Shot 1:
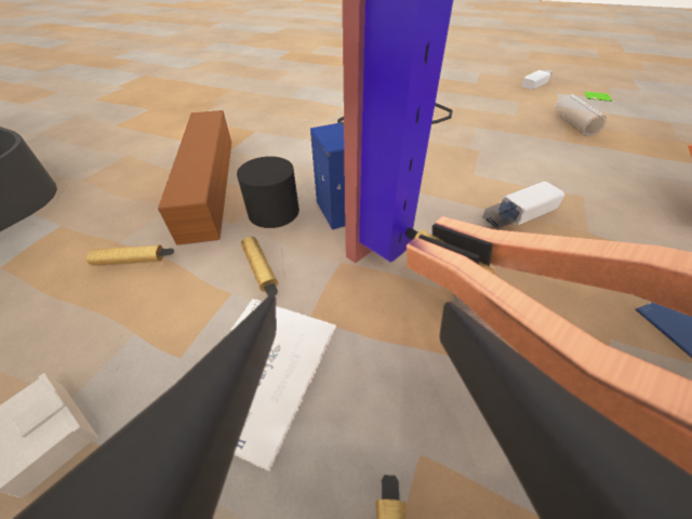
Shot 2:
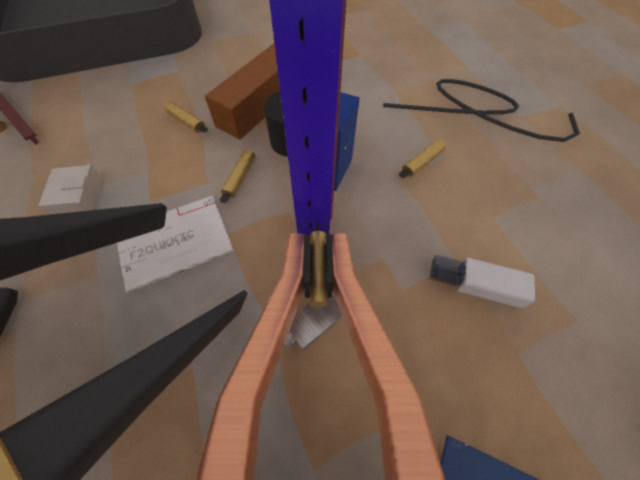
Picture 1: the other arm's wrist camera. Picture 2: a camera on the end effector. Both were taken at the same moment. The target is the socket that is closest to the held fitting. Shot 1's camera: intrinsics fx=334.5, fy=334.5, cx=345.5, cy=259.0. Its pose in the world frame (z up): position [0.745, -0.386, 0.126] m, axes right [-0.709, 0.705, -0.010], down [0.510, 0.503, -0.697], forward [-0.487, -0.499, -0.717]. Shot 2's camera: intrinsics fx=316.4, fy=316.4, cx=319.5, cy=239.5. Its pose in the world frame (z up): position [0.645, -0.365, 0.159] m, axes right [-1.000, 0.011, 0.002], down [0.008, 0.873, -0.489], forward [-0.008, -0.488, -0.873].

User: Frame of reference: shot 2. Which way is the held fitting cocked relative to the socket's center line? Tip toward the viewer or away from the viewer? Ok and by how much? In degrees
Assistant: 0 degrees
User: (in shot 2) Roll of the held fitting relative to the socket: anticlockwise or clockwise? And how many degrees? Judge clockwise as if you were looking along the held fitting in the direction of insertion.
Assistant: Can't tell exactly from this view: somewhere between 34 degrees clockwise and 5 degrees clockwise. I'd look again from closer, or from another side.
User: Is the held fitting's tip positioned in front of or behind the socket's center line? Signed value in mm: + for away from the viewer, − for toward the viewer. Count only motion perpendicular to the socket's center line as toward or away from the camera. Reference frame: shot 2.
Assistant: -2.0
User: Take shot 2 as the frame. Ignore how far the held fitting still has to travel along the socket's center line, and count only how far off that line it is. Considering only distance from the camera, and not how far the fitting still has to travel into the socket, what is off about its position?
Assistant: It is too close to the camera
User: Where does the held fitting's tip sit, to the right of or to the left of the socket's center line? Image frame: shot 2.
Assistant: Right
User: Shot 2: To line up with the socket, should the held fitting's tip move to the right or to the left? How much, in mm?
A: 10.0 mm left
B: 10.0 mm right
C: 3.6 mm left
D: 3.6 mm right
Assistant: C
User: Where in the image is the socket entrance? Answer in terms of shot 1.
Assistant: (400, 238)
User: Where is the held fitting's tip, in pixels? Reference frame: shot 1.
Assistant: (405, 231)
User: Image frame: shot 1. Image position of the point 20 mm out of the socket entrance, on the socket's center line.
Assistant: (437, 260)
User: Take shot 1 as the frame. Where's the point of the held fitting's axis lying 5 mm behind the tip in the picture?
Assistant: (414, 236)
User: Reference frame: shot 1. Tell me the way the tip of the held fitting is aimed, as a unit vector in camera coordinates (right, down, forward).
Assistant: [-0.71, -0.50, 0.49]
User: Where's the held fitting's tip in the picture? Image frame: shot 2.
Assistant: (317, 223)
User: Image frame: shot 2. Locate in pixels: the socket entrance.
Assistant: (310, 225)
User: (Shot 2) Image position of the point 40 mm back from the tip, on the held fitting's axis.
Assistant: (318, 301)
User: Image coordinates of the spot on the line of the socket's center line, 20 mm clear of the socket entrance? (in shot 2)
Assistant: (310, 261)
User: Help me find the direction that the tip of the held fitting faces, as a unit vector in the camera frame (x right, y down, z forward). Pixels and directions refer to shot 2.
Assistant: [-0.01, -0.88, 0.48]
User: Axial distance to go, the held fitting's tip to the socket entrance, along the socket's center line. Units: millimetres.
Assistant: 0.2 mm
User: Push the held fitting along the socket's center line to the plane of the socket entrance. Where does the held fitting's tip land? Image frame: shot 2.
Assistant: (317, 223)
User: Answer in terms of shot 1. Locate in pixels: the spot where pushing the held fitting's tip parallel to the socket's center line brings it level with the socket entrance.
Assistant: (405, 231)
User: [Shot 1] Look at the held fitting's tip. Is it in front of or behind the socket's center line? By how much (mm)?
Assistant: Behind, 1.1 mm
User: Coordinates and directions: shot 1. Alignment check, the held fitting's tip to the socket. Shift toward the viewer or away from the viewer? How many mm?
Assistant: Toward, 1.1 mm
